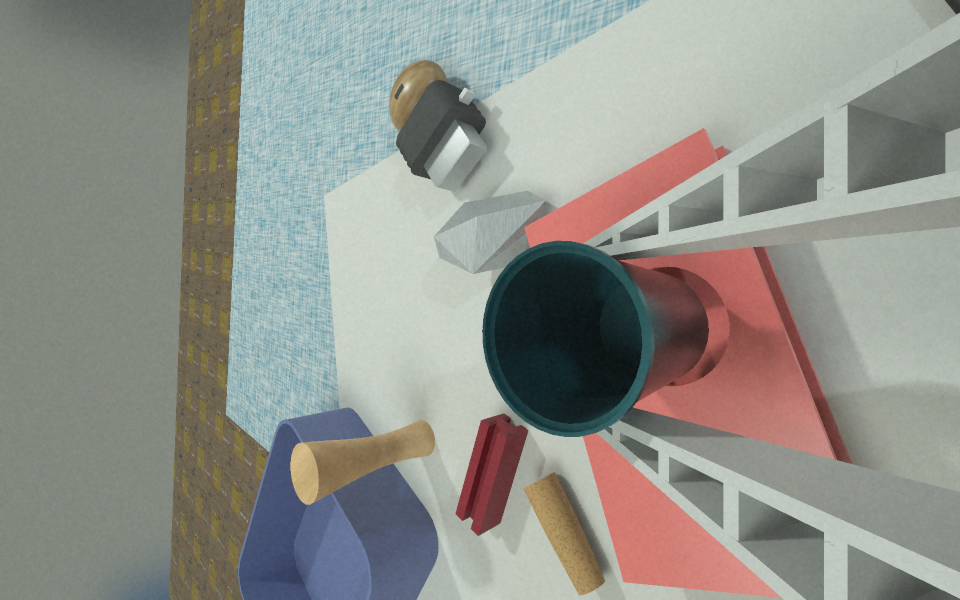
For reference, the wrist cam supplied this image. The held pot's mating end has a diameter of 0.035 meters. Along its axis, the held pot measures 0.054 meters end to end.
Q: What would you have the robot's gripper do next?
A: It's lined up and straight, so guide it straight in.
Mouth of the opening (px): (663, 326)
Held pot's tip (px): (649, 327)
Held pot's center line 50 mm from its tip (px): (564, 336)
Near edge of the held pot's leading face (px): (708, 320)
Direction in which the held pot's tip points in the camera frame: [0.68, 0.00, 0.74]
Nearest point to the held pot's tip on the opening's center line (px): (649, 327)
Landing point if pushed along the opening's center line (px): (662, 325)
